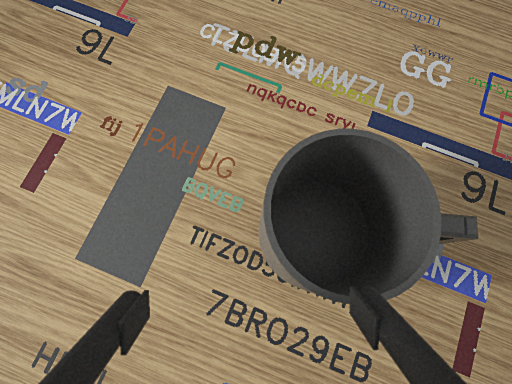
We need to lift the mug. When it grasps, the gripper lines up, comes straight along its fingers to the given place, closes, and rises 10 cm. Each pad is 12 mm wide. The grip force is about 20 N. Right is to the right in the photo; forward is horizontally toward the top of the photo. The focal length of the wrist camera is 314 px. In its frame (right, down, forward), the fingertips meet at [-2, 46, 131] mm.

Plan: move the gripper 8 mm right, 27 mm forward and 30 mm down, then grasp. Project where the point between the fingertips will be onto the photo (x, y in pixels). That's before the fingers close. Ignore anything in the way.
[266, 242]

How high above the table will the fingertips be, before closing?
73 mm

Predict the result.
It's held firmly, and lifts cleanly.
